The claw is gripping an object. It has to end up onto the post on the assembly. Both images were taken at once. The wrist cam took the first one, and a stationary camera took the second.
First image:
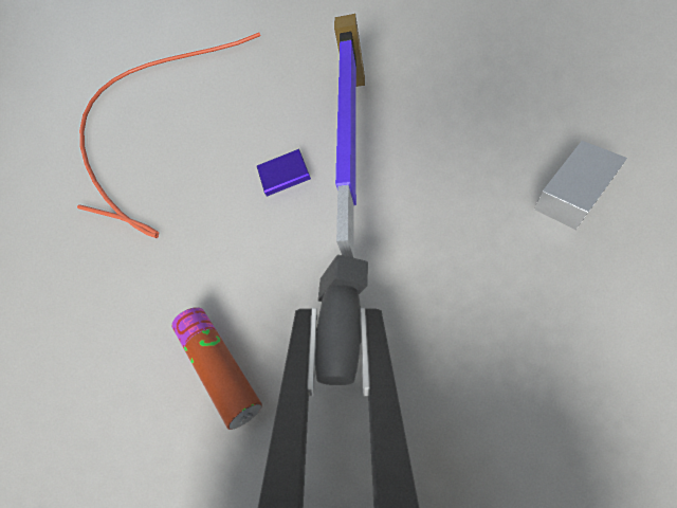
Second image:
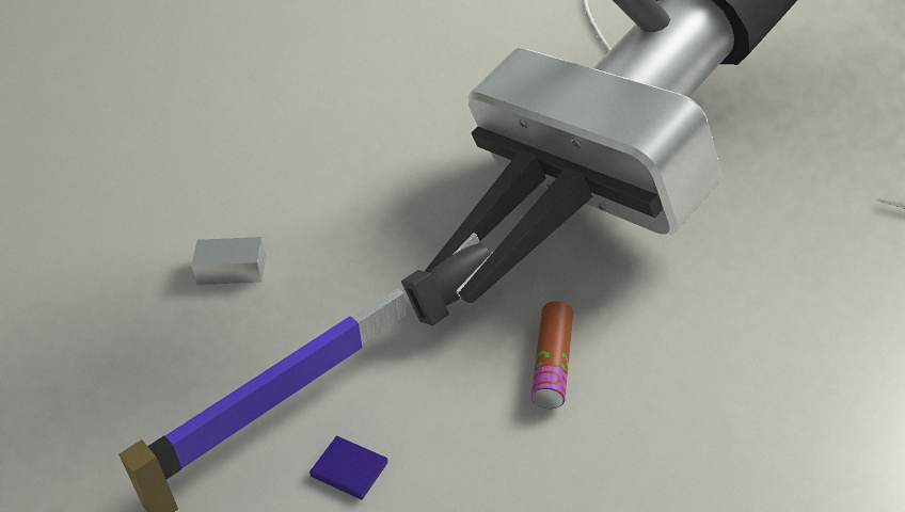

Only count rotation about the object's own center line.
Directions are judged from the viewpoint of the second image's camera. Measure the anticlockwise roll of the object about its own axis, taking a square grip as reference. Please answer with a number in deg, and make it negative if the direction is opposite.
19
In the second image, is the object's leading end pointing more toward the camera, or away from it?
Toward
